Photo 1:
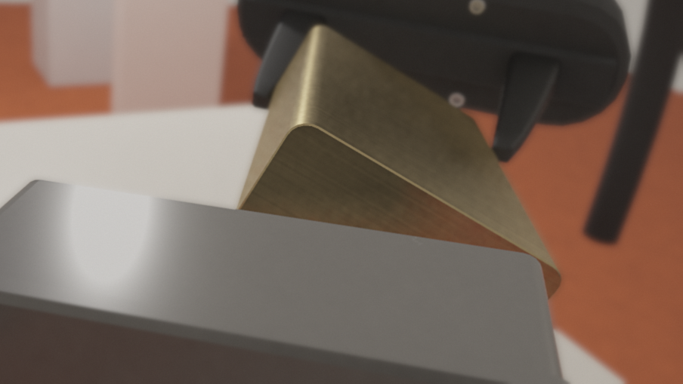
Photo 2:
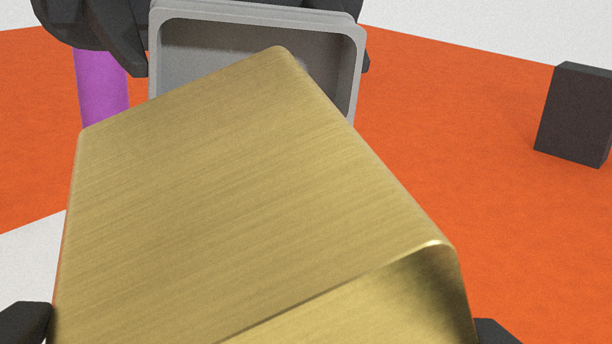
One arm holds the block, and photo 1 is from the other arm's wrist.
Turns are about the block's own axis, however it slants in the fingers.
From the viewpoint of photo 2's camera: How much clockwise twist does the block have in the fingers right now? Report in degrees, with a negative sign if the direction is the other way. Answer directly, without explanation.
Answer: -24
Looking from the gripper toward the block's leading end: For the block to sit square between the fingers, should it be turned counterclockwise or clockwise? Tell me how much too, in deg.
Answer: 24° clockwise
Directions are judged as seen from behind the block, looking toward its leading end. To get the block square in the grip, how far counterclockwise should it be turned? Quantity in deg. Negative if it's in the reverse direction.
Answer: -24
